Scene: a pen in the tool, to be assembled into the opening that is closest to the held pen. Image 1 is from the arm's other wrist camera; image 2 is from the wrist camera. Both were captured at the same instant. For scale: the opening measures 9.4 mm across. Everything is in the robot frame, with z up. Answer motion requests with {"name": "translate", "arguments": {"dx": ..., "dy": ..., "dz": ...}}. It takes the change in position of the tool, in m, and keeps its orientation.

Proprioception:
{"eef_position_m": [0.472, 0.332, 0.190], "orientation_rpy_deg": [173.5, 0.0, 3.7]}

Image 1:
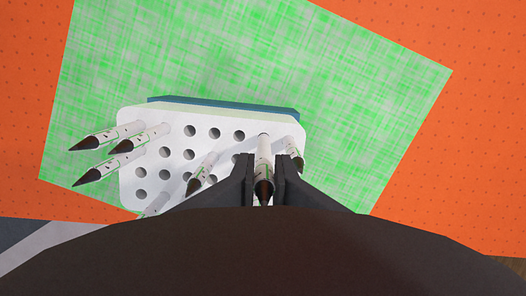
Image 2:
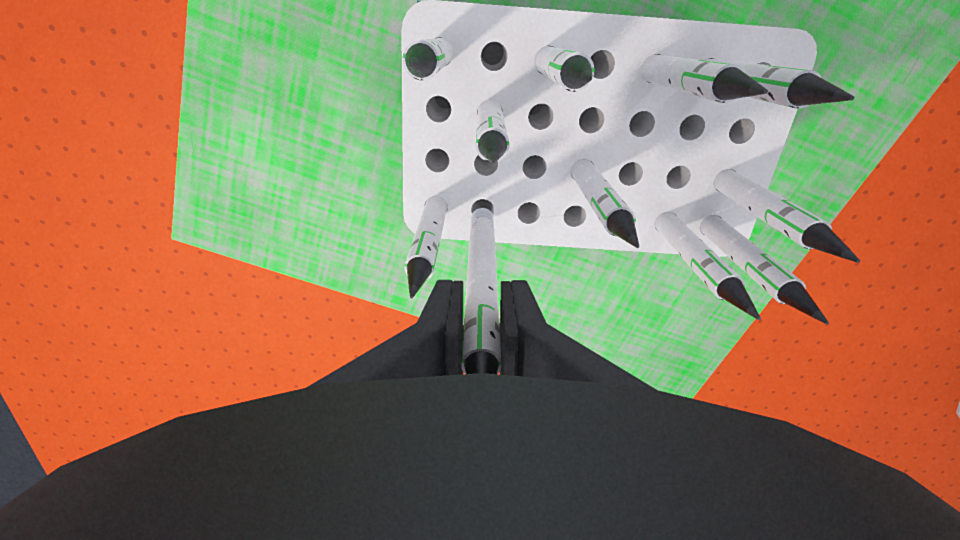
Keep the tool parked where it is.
{"name": "translate", "arguments": {"dx": 0.000, "dy": 0.000, "dz": 0.000}}
